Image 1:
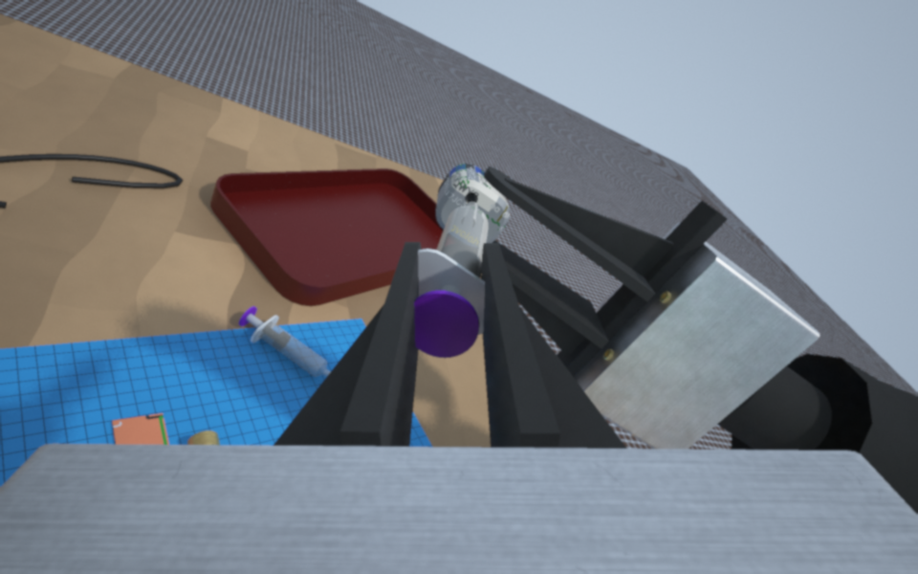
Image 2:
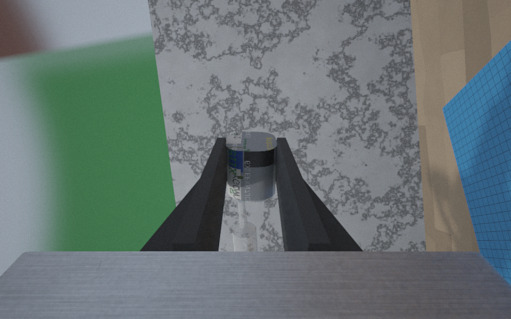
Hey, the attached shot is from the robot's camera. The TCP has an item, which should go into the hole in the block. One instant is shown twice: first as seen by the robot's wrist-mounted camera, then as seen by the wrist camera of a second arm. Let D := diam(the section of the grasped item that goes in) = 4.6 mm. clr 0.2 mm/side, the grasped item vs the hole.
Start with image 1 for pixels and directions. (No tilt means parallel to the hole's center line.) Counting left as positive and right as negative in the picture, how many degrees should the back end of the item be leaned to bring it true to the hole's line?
-6°
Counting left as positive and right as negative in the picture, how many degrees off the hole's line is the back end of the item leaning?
6°
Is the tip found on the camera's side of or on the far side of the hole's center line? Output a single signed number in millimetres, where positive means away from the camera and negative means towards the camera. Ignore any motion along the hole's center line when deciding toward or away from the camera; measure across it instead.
0.1
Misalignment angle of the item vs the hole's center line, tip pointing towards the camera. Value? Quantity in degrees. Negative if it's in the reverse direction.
-1
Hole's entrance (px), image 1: [471, 198]
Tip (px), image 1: [472, 206]
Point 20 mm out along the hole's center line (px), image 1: [473, 216]
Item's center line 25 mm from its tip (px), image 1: [466, 230]
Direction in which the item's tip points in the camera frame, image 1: [0.11, -0.44, 0.89]
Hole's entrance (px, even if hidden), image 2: [241, 185]
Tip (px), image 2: [241, 200]
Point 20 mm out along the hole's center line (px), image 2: [241, 218]
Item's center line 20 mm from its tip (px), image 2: [244, 229]
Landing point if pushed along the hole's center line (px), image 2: [241, 185]
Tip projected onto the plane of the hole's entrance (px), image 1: [471, 198]
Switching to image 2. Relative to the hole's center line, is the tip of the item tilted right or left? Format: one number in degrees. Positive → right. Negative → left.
-4
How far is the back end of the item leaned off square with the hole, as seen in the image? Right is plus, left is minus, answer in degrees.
4°
